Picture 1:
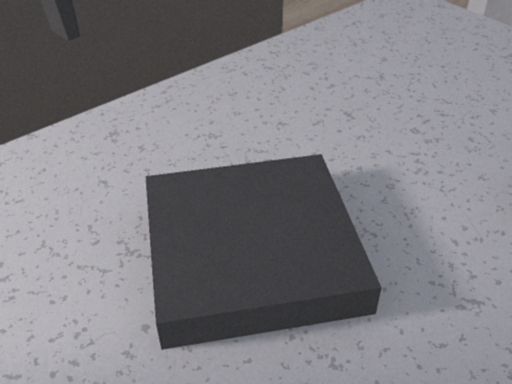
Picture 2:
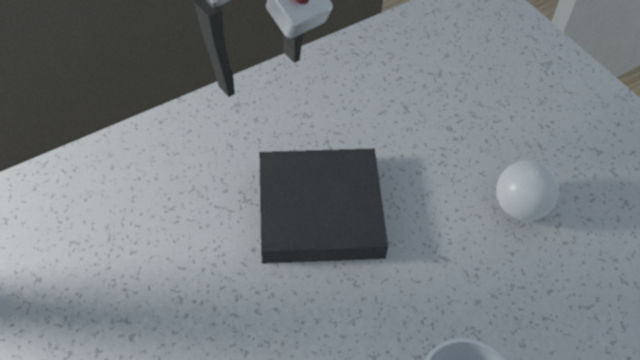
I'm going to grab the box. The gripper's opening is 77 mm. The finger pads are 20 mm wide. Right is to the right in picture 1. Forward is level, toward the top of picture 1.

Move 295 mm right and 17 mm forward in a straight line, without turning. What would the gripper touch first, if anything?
Nothing
